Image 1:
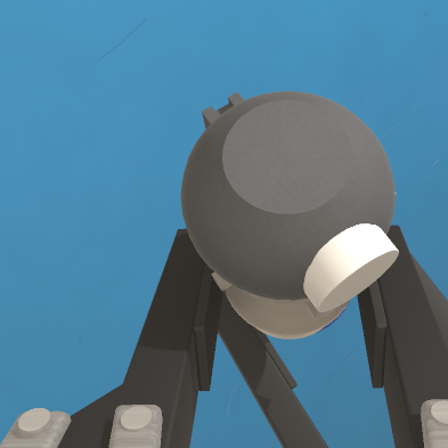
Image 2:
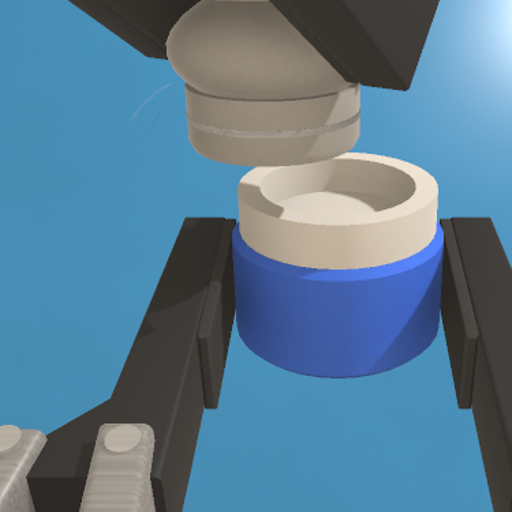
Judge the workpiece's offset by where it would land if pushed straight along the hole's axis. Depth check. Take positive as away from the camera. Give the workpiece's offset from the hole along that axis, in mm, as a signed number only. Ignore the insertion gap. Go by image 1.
-15.5
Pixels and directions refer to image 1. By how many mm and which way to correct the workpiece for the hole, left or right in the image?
0.9 mm right
